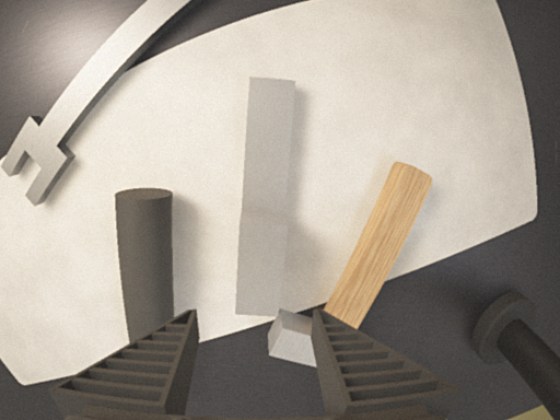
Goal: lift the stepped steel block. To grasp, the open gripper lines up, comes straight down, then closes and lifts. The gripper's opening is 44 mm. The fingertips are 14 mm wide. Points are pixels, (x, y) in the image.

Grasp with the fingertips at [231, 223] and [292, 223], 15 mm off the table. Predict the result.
It's held firmly, and lifts cleanly.
